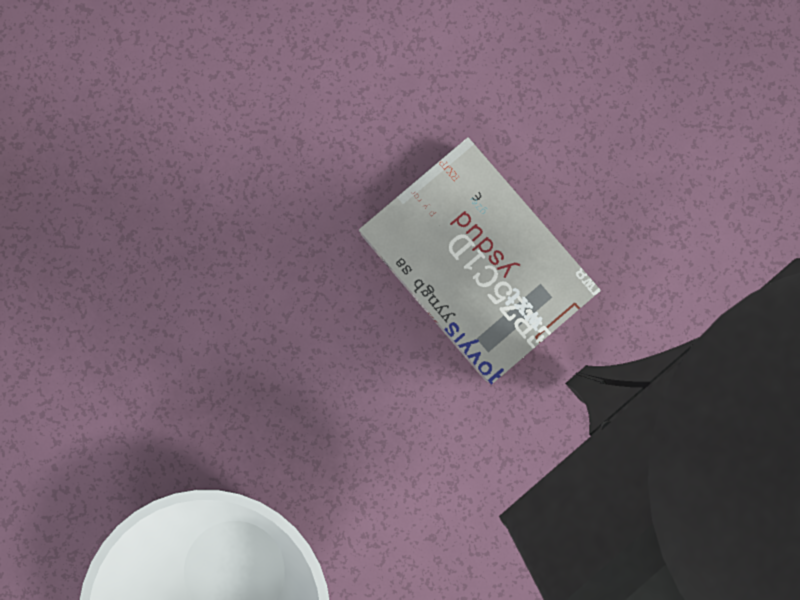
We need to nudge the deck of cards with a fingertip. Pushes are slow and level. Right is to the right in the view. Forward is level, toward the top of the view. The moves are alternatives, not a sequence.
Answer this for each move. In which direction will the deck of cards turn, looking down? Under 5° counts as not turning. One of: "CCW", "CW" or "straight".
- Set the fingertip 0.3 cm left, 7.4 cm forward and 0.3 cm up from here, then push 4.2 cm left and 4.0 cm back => CW
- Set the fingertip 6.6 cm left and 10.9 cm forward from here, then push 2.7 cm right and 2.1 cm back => CW
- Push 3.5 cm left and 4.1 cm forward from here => straight
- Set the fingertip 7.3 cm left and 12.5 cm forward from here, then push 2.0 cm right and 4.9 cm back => straight
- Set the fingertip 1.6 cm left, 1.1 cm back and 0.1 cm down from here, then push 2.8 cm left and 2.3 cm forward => CW
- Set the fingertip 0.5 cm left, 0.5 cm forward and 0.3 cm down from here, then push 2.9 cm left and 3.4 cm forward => straight
